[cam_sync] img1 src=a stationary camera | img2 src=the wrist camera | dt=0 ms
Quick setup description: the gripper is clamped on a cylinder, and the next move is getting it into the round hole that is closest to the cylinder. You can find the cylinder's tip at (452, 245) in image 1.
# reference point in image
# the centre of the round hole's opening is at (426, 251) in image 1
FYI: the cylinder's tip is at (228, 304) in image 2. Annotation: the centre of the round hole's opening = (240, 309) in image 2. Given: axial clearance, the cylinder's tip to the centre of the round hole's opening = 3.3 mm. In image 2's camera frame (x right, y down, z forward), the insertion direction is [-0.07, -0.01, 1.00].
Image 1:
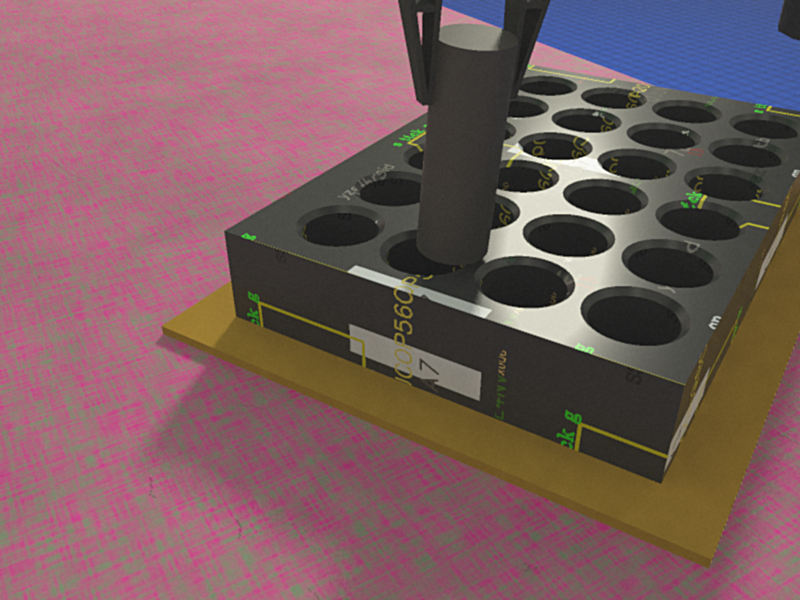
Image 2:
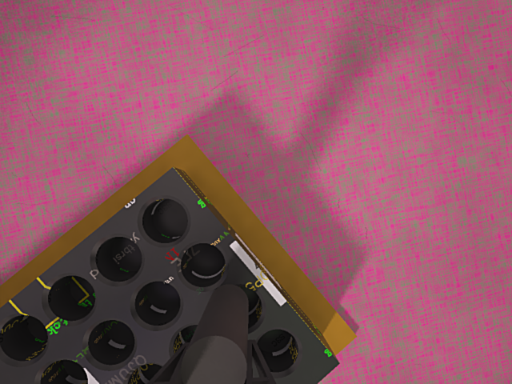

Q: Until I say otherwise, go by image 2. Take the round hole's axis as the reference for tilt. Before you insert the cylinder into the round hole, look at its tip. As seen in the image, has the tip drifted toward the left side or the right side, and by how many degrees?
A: The right side, 3 degrees
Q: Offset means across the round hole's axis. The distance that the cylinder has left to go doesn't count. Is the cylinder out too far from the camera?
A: No
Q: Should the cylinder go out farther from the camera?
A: Yes
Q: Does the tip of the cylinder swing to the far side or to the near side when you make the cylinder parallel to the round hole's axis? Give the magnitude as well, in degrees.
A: Near side, 3°
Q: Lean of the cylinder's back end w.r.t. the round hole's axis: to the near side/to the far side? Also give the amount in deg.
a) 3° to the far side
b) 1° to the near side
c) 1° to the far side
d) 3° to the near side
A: d
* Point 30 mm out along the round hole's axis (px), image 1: (428, 159)
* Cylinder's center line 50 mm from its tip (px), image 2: (218, 350)
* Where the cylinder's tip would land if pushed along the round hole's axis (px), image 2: (228, 301)
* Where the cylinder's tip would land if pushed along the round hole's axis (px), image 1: (451, 255)
